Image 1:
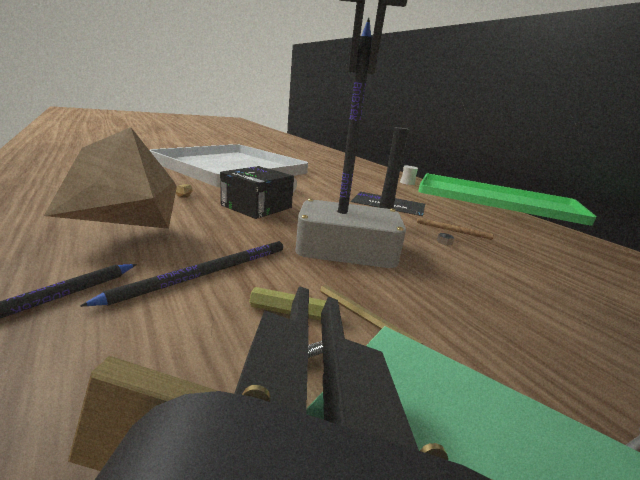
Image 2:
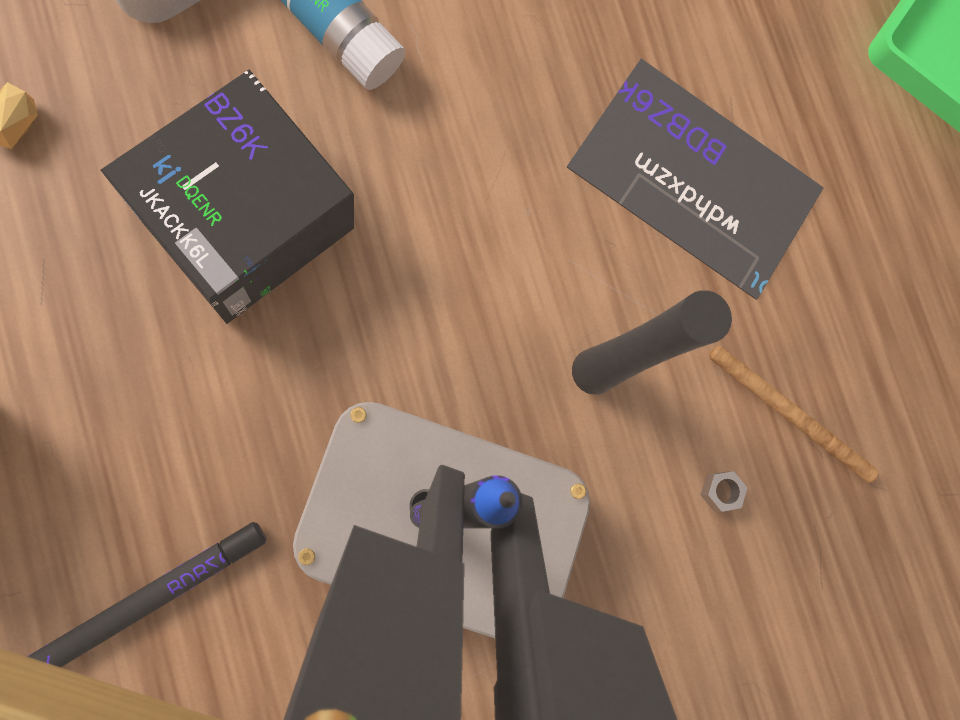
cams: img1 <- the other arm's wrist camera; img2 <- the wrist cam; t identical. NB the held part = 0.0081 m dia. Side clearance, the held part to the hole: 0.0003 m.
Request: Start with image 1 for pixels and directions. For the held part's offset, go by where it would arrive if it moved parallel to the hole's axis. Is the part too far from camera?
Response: No
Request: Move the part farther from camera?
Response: Yes
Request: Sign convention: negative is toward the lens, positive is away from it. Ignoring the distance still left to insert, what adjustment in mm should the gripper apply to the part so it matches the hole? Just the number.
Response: 2.7
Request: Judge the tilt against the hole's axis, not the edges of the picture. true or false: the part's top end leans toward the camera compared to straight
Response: false
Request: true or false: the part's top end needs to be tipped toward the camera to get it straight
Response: true
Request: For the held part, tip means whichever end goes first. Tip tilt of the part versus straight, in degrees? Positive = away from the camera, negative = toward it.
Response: -3°
